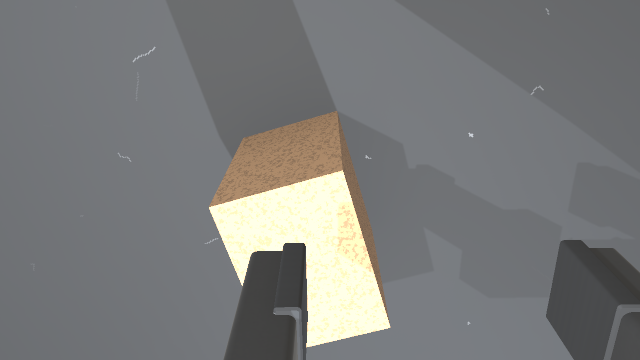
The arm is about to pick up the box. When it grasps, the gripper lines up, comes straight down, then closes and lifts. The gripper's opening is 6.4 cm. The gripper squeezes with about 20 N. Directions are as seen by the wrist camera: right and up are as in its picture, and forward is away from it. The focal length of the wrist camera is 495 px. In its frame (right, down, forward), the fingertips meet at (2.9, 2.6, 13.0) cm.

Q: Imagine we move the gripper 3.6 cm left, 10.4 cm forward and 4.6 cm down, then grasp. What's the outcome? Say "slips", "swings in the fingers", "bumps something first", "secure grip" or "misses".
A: slips

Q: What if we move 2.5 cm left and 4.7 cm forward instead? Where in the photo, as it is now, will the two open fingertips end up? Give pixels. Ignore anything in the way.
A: (241, 254) and (421, 253)

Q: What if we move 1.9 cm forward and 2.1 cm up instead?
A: (308, 200) and (522, 198)

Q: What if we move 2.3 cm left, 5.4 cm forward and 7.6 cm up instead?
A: (248, 47) and (420, 44)

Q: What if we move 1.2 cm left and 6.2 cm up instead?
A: (261, 45) and (506, 41)
